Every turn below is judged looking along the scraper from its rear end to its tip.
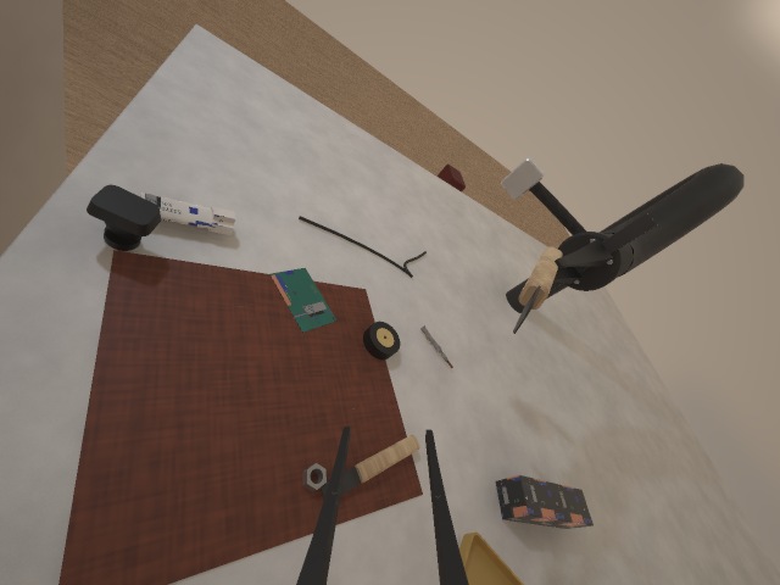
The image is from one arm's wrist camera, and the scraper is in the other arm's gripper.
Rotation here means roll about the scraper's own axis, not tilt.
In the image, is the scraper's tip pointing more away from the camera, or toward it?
Toward
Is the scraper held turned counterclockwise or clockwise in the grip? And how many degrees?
Clockwise, 22.6 degrees
